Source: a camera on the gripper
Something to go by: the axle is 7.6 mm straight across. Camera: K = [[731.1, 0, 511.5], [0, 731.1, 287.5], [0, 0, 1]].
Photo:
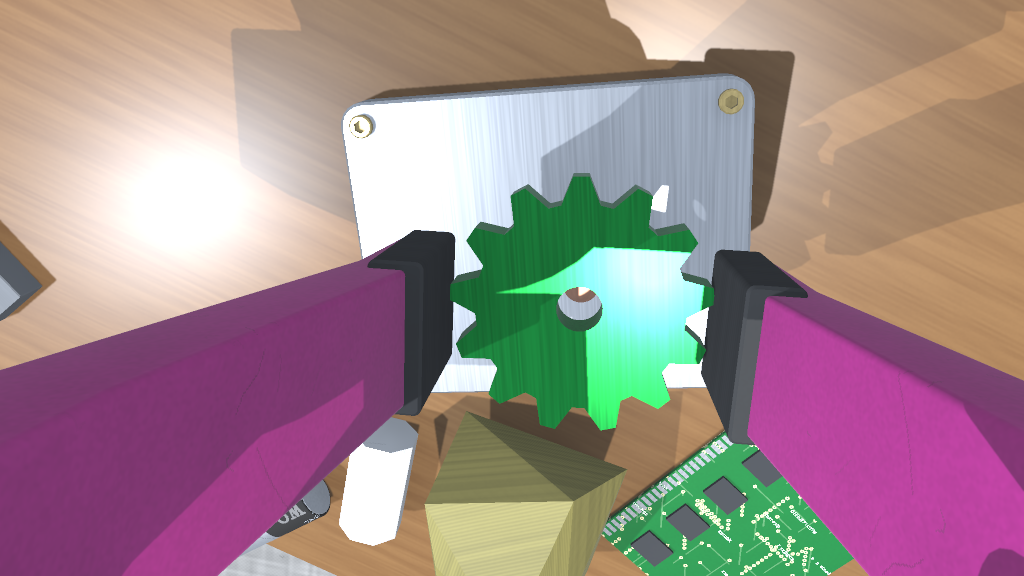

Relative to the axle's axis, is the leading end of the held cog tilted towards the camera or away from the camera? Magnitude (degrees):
6 degrees away
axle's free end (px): (580, 289)
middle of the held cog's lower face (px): (579, 299)
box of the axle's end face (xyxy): [571, 280, 590, 297]
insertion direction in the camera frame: [0.11, -0.35, 0.93]
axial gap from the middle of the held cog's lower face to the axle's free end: 7.7 mm
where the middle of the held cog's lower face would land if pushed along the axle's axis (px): (580, 286)
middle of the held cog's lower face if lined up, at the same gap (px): (579, 302)
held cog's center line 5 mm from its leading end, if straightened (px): (579, 308)
